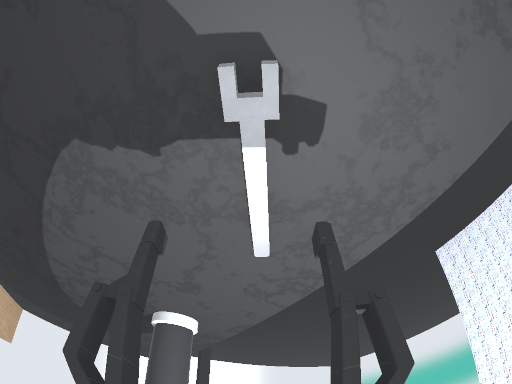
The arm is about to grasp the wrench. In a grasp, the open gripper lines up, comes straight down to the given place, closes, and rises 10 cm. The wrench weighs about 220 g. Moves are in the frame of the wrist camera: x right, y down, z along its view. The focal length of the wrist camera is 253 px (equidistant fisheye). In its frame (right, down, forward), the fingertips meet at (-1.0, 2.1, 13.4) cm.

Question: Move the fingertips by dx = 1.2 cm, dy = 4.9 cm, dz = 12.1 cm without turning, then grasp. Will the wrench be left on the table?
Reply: Yes

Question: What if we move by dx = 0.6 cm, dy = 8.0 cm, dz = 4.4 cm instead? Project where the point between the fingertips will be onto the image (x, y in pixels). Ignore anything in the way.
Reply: (250, 321)

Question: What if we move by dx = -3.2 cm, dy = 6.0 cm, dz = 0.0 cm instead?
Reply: (187, 326)

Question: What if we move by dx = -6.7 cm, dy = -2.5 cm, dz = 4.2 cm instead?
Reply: (151, 185)

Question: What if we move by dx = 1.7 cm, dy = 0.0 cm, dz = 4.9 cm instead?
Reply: (265, 220)

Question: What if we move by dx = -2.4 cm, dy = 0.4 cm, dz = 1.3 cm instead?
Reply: (200, 233)

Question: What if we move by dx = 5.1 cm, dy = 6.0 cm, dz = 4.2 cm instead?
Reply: (310, 299)

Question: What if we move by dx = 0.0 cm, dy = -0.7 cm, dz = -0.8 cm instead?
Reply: (236, 220)
